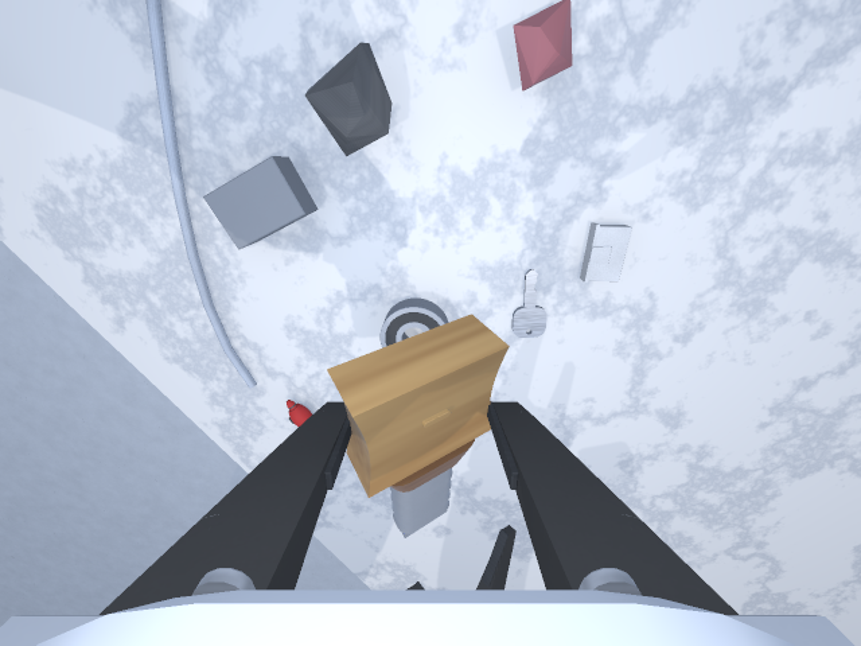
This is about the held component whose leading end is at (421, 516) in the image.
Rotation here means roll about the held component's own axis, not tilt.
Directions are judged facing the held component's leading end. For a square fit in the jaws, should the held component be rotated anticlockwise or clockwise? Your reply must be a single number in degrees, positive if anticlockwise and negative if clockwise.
31

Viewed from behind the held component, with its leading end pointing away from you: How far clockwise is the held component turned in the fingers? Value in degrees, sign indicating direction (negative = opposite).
-31

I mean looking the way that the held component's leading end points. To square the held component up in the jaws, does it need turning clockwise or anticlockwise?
clockwise
